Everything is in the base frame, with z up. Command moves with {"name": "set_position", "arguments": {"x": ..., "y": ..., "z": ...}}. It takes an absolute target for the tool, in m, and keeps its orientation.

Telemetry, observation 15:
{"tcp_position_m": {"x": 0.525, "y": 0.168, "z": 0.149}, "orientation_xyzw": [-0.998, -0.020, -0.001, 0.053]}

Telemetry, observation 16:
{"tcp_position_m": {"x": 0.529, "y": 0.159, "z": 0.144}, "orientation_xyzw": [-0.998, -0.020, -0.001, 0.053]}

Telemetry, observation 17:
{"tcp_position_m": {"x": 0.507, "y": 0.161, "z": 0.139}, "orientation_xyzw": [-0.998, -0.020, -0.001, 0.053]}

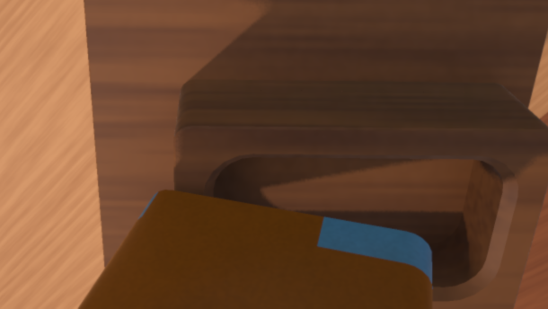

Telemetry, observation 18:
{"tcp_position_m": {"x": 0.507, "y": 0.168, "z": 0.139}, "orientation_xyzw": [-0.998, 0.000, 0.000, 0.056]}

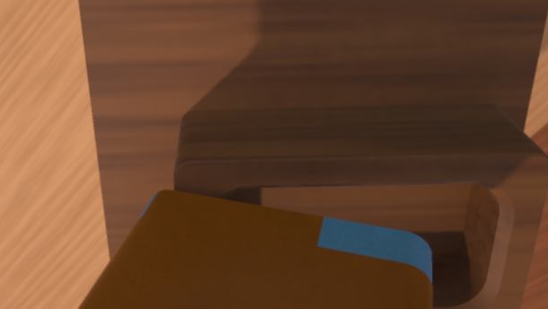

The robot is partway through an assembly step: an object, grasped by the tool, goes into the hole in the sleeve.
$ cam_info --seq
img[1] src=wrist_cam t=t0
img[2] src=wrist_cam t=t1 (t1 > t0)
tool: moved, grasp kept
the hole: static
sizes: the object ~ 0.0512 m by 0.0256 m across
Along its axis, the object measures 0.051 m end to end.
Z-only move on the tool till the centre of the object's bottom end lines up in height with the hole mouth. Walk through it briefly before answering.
Now at {"x": 0.507, "y": 0.168, "z": 0.139}
Move by {"x": 0.000, "y": 0.000, "z": -0.008}
x: 0.507 + 0.000 = 0.507
y: 0.168 + 0.000 = 0.168
z: 0.139 - 0.008 = 0.131
Answer: {"name": "set_position", "arguments": {"x": 0.507, "y": 0.168, "z": 0.131}}
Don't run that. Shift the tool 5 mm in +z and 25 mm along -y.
{"name": "set_position", "arguments": {"x": 0.507, "y": 0.143, "z": 0.144}}
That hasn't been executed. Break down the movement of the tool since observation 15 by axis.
{"x": -0.018, "y": 0.000, "z": -0.010}
